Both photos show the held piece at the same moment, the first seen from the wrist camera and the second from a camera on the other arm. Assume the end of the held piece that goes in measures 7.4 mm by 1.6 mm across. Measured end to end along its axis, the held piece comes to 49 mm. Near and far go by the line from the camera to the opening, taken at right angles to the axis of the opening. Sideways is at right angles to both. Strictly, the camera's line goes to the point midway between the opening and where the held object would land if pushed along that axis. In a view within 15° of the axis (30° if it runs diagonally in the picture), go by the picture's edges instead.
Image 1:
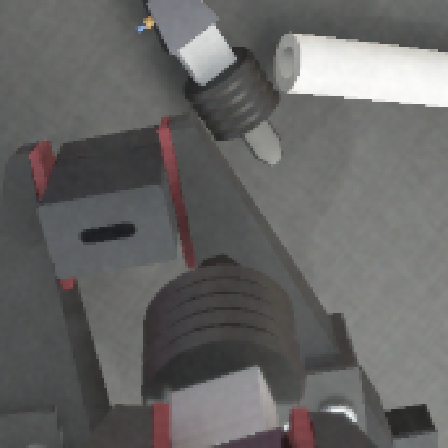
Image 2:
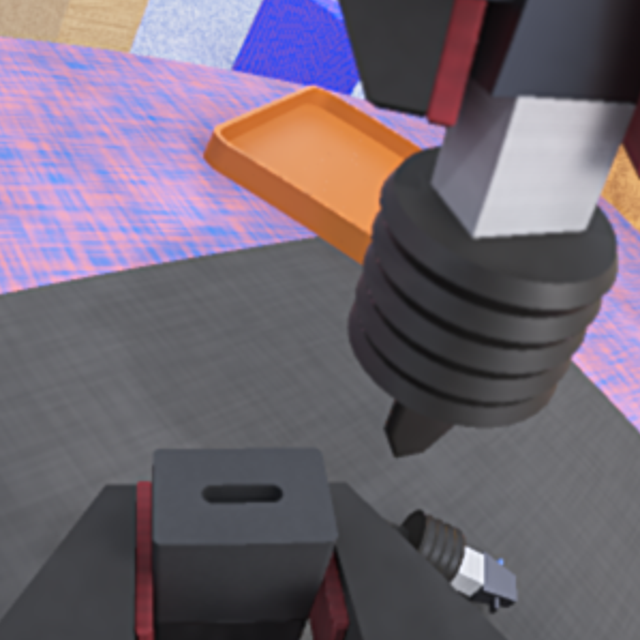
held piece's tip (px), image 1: (214, 259)
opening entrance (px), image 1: (107, 233)
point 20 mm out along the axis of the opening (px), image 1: (93, 308)
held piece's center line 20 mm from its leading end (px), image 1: (221, 356)
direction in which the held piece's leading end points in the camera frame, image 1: [0.05, -0.55, 0.83]
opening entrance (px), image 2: (242, 493)
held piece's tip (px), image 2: (408, 452)
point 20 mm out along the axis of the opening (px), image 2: (265, 337)
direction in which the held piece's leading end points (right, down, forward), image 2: [-0.01, 0.66, 0.75]
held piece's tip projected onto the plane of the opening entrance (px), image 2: (387, 508)
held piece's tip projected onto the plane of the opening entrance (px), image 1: (212, 230)
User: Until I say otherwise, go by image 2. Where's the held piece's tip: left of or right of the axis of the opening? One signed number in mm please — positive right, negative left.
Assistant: 14.3
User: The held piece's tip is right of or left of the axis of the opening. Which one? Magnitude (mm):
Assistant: 14.3 mm right
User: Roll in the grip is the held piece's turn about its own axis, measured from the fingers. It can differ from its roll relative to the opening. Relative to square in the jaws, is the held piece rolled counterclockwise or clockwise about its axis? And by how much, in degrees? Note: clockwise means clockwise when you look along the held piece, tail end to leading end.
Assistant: 26° counterclockwise
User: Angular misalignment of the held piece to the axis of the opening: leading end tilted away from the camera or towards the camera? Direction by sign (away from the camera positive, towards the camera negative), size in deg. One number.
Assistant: 4
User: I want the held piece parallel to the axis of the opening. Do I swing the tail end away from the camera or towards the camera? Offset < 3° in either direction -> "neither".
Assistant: away
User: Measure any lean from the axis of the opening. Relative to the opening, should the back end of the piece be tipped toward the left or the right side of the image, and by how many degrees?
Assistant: Toward the left side, 2 degrees
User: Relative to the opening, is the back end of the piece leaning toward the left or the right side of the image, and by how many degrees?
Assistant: Toward the right side, 2 degrees
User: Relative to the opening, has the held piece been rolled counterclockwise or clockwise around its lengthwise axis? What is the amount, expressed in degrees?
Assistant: 11° counterclockwise
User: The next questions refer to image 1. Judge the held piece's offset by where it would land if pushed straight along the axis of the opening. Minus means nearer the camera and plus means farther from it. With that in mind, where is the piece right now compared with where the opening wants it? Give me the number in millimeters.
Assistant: -1.7 mm
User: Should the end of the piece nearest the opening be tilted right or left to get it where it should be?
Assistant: right
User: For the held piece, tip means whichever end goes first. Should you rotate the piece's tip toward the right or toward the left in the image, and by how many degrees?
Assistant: Toward the right, 2°
